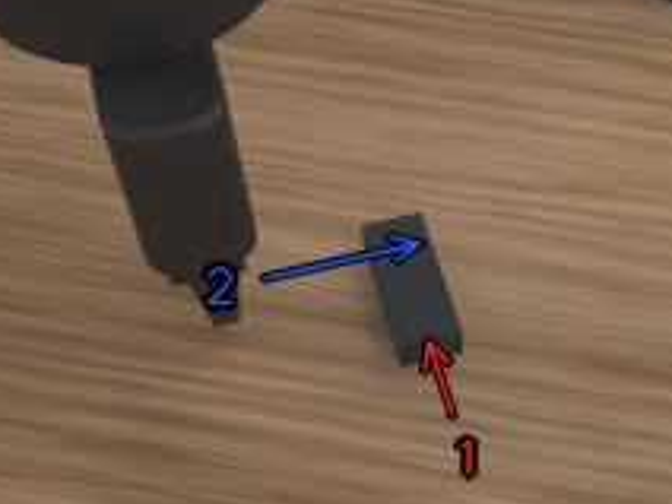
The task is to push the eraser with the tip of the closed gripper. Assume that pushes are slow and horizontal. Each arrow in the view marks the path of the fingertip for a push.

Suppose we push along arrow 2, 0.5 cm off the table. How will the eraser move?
It slides, and turns clockwise by about 40° (seen from above).
